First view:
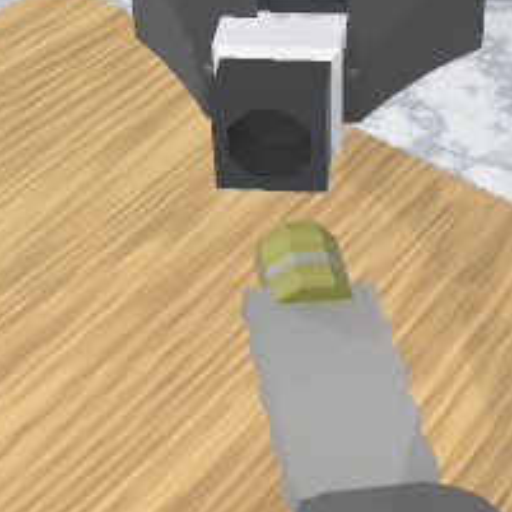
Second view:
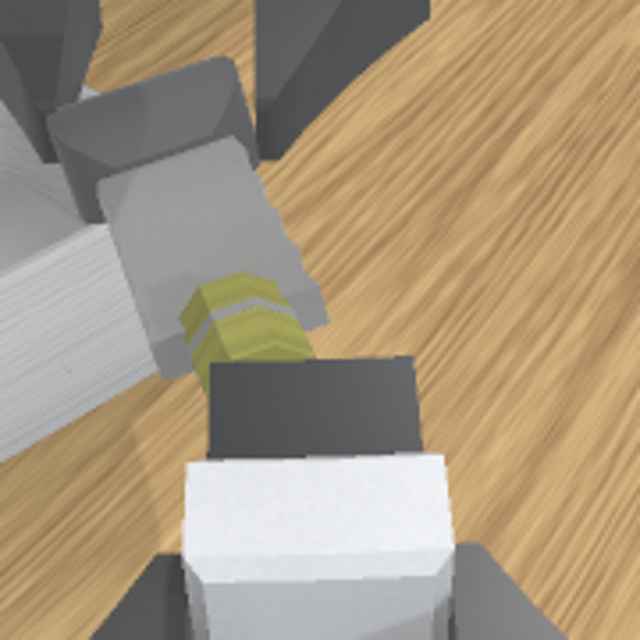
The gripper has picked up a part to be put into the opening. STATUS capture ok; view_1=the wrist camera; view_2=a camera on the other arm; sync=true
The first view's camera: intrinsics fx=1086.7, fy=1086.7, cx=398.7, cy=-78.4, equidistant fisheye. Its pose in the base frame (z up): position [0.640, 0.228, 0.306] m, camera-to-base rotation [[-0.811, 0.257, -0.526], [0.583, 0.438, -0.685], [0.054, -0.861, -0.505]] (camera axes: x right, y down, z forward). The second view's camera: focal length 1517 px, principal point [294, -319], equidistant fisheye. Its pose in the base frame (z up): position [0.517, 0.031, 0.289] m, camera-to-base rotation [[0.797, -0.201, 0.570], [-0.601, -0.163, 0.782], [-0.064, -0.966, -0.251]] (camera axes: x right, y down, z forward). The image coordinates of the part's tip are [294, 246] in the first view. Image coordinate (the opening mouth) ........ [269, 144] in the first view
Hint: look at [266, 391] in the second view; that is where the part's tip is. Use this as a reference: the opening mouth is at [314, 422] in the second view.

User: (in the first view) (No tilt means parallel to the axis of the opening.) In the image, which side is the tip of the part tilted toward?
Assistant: Left
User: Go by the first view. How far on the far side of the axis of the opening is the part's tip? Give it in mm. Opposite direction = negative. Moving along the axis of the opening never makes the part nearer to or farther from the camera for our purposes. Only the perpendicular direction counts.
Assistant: 9.0
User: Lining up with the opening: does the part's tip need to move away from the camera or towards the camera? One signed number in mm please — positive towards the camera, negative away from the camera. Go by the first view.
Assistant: 9.0
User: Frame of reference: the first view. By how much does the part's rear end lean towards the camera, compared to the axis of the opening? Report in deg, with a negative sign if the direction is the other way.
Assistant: -6
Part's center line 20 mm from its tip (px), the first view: [322, 350]
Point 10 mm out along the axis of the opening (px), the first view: [261, 182]
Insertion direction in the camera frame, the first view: [0.01, -0.38, 0.92]
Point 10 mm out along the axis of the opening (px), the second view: [311, 345]
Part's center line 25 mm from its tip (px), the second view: [208, 260]
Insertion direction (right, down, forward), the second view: [0.01, 0.38, -0.93]
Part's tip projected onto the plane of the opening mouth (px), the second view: [266, 486]
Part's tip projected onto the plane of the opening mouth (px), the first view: [301, 196]
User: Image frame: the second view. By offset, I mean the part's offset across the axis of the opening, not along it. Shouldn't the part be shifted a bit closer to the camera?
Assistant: Yes
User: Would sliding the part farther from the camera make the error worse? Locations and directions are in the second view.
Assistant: Yes
